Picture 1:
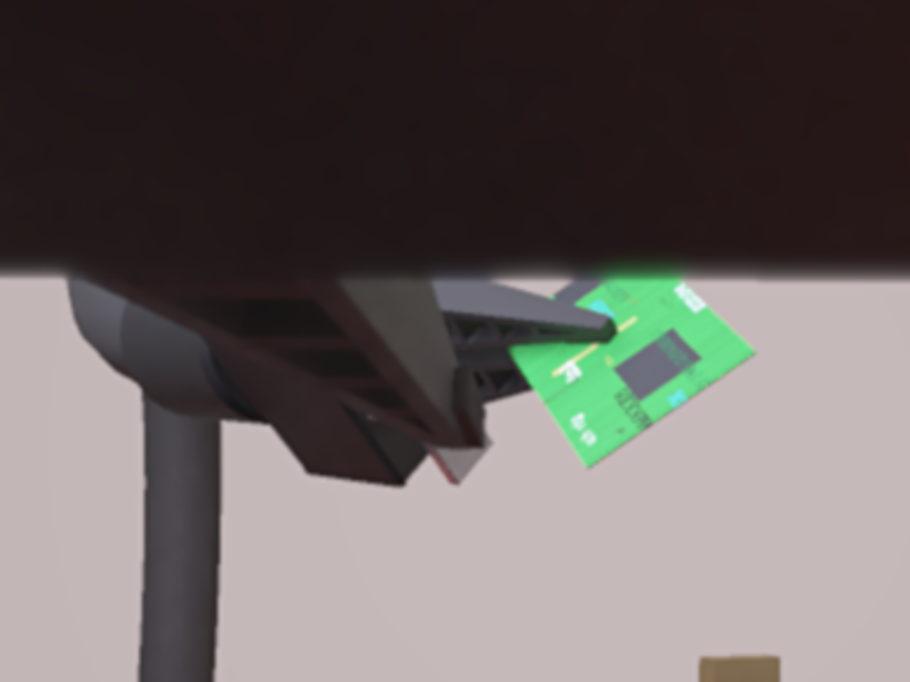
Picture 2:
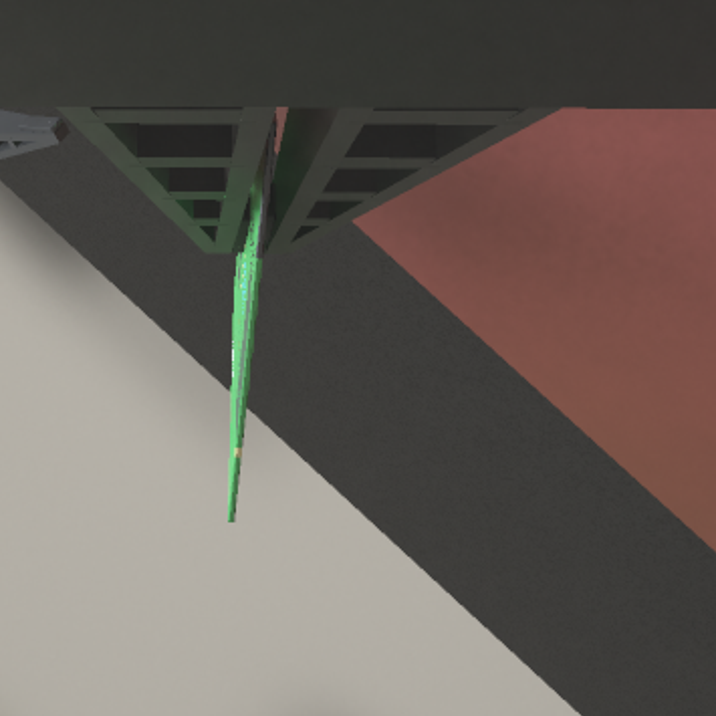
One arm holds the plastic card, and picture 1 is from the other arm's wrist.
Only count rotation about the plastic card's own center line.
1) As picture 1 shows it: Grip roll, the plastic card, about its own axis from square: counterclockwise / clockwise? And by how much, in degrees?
counterclockwise, 4°

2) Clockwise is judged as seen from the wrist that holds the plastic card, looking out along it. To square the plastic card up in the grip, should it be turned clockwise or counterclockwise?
counterclockwise

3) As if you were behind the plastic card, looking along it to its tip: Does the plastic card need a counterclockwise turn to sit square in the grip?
yes

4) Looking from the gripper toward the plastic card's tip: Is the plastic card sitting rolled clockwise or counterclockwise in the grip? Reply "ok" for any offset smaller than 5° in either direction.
ok
